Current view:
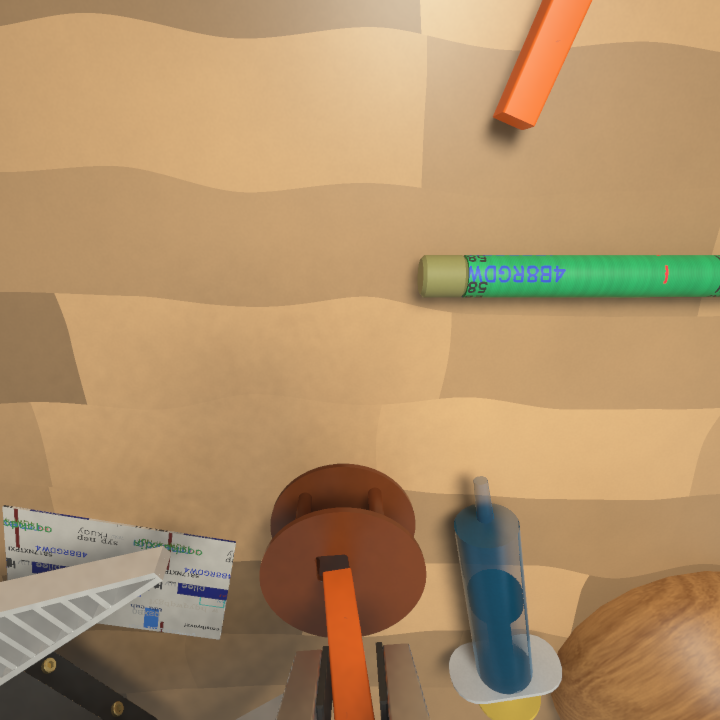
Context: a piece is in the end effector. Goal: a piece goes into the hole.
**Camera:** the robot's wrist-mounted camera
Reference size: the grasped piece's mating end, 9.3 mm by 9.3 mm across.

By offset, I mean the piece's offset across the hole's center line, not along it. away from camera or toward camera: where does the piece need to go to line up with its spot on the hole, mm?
toward camera, 3 mm

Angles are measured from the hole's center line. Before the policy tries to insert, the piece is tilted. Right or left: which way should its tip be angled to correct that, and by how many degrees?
Right, 6 degrees

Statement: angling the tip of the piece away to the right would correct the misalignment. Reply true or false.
true

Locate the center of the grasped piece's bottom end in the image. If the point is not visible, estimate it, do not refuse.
[338, 581]

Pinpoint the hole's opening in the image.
[332, 568]

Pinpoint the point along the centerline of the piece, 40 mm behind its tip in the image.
[353, 710]

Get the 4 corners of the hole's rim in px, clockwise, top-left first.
[314, 557], [347, 554], [349, 579], [318, 581]

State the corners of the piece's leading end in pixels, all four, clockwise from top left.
[322, 572], [351, 567], [353, 589], [325, 594]

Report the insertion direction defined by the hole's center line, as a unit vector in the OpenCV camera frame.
[-0.02, -0.37, 0.93]

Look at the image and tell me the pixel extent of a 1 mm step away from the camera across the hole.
2.3

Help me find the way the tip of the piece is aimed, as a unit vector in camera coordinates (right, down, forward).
[-0.13, -0.35, 0.93]

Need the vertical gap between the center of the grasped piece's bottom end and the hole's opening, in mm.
3 mm

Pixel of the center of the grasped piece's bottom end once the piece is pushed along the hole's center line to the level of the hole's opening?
[338, 574]
